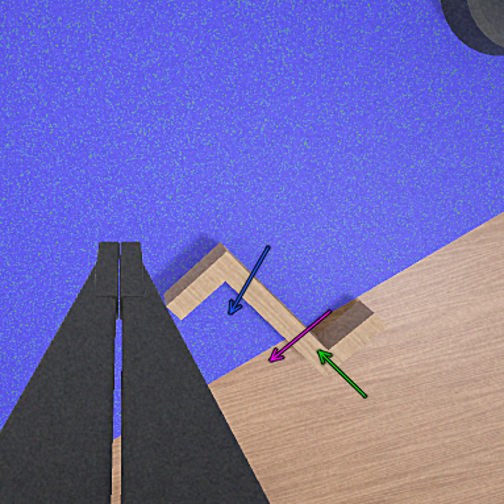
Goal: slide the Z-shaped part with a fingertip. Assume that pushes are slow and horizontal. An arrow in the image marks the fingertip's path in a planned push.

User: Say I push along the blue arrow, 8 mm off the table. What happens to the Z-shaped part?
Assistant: It slides, and turns counterclockwise by about 30° (seen from above).
